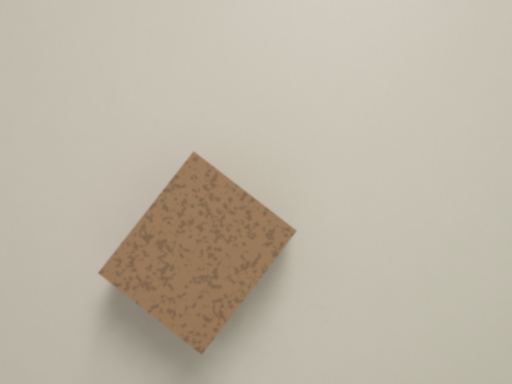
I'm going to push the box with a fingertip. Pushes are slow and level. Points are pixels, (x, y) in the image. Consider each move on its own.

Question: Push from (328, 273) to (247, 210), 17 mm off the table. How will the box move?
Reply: It slides, and turns counterclockwise by about 35° (seen from above).

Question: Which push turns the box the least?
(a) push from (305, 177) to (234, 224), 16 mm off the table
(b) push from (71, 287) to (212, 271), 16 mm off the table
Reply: (a)

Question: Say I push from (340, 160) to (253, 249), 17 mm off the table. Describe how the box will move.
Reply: It slides, and turns clockwise by about 20° (seen from above).

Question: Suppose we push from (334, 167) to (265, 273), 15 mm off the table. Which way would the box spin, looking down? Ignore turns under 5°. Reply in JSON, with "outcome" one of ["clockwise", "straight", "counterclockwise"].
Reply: {"outcome": "clockwise"}

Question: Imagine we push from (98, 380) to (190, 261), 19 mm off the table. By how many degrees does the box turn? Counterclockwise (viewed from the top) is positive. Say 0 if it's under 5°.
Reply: 0

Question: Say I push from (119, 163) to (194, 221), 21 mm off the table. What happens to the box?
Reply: It slides, and turns clockwise by about 10° (seen from above).
